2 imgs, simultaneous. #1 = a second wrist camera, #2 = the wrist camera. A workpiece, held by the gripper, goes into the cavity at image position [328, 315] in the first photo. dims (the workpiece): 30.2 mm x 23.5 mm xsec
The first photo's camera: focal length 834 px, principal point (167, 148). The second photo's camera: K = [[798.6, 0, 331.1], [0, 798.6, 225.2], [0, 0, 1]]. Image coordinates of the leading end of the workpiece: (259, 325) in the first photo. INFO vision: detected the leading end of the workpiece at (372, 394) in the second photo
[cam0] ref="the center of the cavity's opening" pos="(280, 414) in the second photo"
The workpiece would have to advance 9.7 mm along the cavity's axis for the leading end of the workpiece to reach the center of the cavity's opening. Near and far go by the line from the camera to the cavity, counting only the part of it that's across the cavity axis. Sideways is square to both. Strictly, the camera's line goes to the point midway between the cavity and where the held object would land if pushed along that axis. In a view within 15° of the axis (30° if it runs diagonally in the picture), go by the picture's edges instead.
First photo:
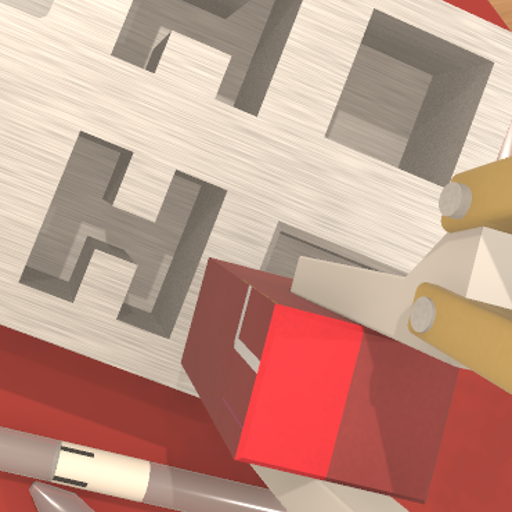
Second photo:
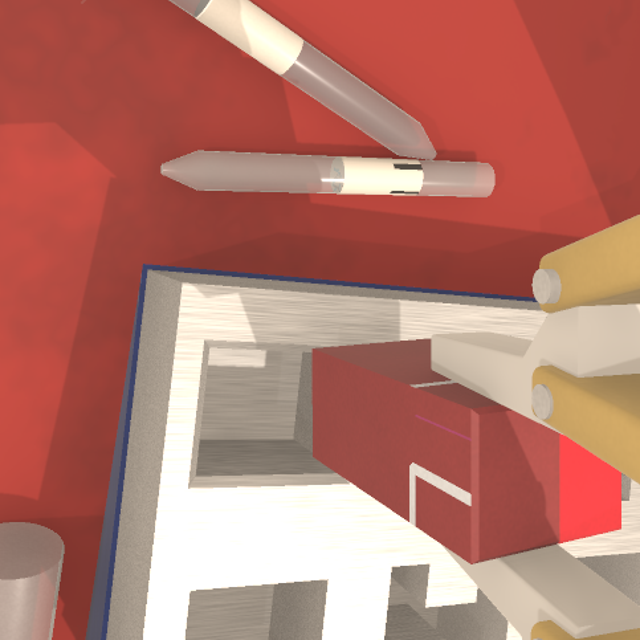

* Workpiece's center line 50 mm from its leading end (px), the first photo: (331, 388)
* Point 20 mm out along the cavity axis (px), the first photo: (360, 333)
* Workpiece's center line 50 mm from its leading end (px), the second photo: (513, 456)
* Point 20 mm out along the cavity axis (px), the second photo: (313, 438)
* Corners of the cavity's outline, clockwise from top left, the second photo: (212, 349), (355, 355), (343, 475), (197, 479)
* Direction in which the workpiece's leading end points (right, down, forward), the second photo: [-0.43, -0.02, 0.90]
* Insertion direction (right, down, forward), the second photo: [-0.41, -0.02, 0.91]
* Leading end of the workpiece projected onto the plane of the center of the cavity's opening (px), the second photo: (353, 385)
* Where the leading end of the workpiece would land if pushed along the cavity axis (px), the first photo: (249, 317)
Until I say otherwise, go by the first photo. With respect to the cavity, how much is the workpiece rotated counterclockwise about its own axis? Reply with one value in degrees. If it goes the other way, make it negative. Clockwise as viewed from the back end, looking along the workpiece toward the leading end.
7
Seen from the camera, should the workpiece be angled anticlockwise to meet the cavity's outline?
No
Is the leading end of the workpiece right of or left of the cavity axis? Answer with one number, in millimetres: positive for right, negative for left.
-19
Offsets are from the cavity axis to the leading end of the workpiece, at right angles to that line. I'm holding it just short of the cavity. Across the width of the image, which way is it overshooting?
To the left.
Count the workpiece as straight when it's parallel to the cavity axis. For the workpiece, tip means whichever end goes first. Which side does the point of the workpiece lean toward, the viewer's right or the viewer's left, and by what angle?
The viewer's right, 2°
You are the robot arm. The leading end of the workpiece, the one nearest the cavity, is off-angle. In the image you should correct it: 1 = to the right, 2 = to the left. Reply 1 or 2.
2
